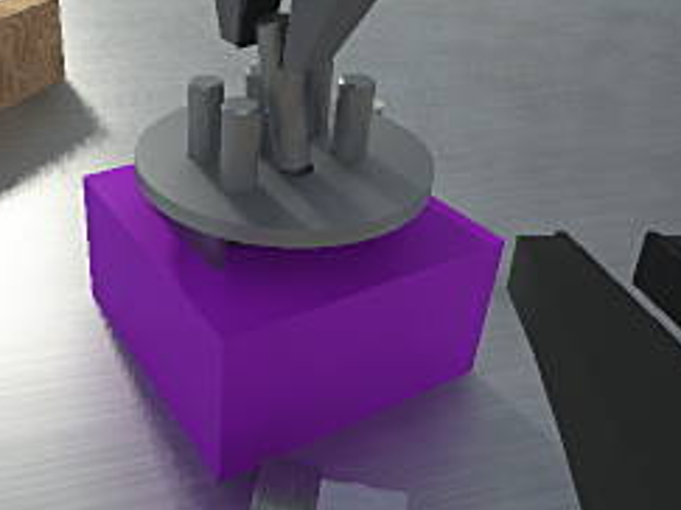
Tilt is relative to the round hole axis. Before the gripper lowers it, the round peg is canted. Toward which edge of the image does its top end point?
Left
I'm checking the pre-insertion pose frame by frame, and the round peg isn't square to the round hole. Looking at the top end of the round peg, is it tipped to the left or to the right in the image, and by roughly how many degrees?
To the left, about 10.9°
